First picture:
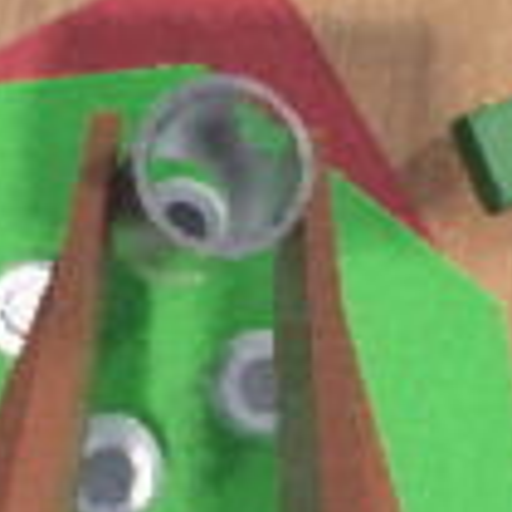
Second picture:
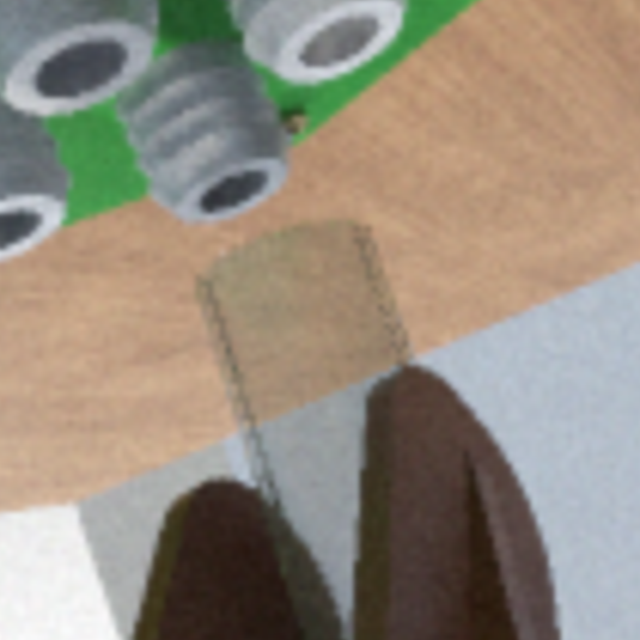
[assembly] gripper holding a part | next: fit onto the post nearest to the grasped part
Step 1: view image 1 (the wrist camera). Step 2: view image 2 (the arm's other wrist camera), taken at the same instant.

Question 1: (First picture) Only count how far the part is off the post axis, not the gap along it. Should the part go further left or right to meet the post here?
right
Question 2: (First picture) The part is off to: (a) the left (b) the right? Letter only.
a
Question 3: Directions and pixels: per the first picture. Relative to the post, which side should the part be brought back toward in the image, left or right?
Right
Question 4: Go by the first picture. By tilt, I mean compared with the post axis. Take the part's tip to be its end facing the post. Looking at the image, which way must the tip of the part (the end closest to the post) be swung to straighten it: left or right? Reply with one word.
right
